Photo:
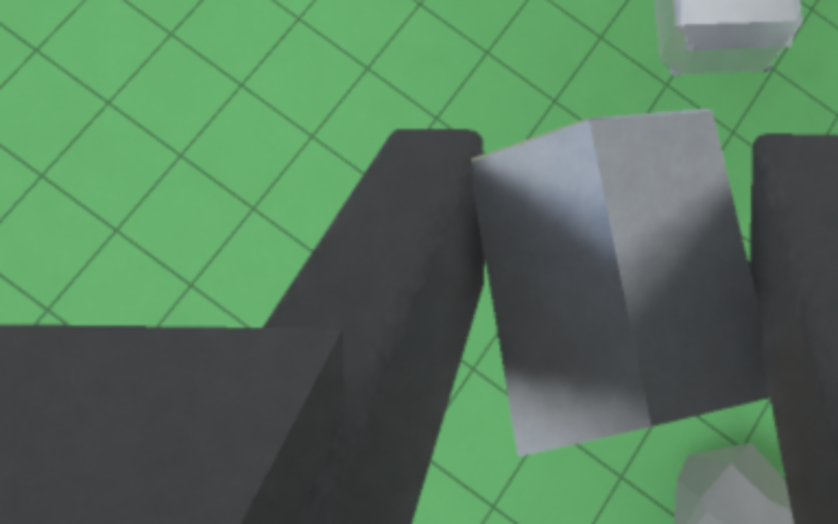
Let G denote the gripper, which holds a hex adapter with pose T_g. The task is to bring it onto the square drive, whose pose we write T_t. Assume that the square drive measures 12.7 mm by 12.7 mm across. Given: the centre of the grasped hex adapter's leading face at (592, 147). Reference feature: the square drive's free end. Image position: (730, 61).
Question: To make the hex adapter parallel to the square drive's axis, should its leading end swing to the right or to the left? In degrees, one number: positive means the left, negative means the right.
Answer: -8.0
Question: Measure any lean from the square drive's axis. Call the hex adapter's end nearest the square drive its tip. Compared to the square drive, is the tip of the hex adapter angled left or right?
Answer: Left.
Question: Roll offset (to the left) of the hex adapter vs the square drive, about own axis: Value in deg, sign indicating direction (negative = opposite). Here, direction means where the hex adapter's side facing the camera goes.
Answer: 6.8
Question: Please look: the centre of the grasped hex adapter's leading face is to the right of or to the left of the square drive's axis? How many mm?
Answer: Left, 14.3 mm
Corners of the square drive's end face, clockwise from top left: (687, 47), (793, 44), (769, 73), (671, 77)
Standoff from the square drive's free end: 7.8 mm
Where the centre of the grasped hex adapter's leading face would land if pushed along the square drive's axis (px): (588, 70)
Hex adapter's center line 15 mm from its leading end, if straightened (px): (602, 306)
